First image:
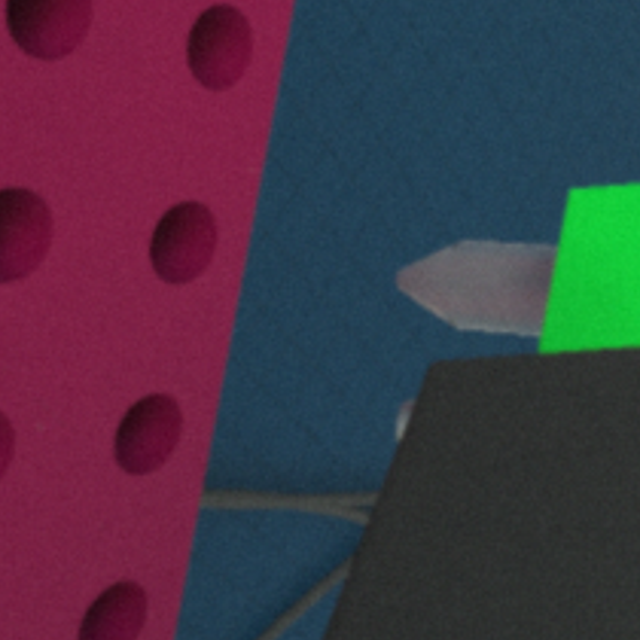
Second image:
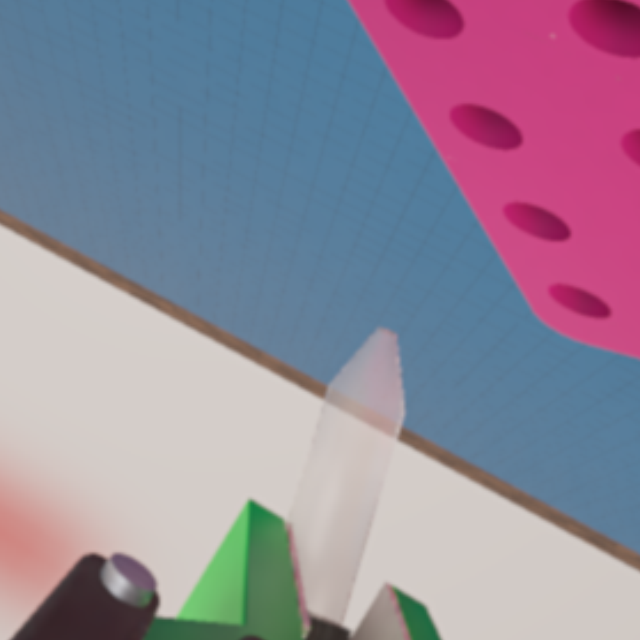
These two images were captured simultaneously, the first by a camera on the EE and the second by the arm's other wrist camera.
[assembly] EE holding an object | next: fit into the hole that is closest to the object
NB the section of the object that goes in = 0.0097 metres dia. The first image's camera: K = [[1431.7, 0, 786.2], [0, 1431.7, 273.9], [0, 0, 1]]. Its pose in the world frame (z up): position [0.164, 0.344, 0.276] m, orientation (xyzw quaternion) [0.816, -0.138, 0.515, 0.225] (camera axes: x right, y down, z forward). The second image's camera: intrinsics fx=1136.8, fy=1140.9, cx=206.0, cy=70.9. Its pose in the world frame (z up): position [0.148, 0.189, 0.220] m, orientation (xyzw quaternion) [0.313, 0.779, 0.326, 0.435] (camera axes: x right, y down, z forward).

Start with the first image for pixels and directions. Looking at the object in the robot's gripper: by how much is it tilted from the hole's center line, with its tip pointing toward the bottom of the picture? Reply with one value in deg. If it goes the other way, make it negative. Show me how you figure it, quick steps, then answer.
Tip at (403, 279)
10 mm back along its center line: (474, 285)
If it were straight, that would be at (475, 299)
The difference has a component of 13.7 px toward the top of the picture
At about 8.99 px/mm, that's 13.7 / 8.99 = 1.5 mm
Its back end leans asin(1.5 / 10) = 9° that way, so its tip points toward the bottom of the picture
=> 9

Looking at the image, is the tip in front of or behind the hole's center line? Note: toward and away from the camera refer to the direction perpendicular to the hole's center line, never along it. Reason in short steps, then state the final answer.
The first image: tip at (403, 279), hole at (184, 242)
The second image: tip at (386, 331), hole at (485, 127)
Let g be the gap along the axis, d the offset away from the first image's camera, and s the offset downward in the first image
s ≈ -2.9 mm
In the first image it looks 23.3 mm out along the axis: 0.72 g + 0.69 d + 0.01 s = 23.3
In the second image it looks -0.4 mm across the axis (right is positive): -0.93 d - 0.37 s = -0.4
Solving: g = 30.9 mm, d = 1.6 mm
=> Behind

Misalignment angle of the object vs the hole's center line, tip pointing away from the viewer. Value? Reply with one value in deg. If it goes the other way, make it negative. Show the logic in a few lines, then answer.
Tip at (403, 279)
10 mm back along its center line: (474, 285)
If it were straight, that would be at (475, 299)
The difference has a component of 4.4 px toward the viewer
At about 5.03 px/mm, that's 4.4 / 5.03 = 0.9 mm
Its back end leans asin(0.9 / 10) = 5° that way, so its tip points away from the viewer
=> 5

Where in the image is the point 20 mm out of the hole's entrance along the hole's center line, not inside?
(313, 280)

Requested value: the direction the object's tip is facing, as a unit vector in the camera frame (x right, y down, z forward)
[-0.90, -0.06, 0.43]

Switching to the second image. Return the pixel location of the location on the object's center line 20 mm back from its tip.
(339, 489)

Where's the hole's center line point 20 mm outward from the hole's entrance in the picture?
(427, 252)

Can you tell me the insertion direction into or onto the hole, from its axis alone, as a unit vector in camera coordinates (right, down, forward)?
[0.47, -0.78, 0.41]

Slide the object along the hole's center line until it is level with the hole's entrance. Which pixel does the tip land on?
(478, 136)

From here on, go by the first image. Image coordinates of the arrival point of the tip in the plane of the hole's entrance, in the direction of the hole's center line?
(201, 222)

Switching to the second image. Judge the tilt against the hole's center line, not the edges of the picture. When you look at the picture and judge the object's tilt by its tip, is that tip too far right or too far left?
The tip is too far left.
